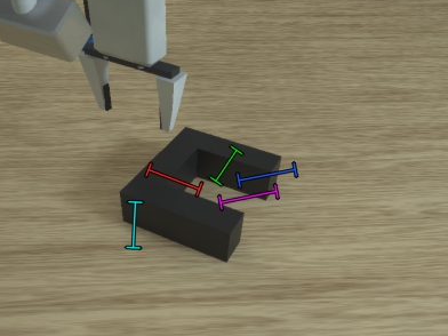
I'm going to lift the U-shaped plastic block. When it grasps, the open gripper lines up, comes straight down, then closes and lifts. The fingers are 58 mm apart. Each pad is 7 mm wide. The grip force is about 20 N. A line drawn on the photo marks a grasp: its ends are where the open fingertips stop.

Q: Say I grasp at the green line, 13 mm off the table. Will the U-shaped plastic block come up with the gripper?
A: Yes
